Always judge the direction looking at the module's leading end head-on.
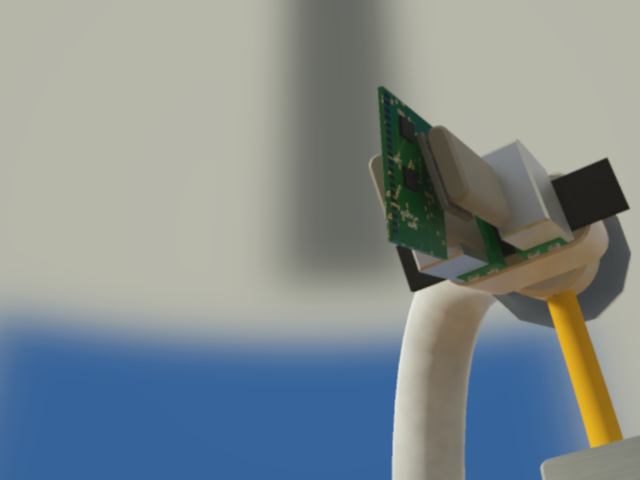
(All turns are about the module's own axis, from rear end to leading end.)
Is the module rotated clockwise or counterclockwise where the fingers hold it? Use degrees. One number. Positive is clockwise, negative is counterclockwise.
+15
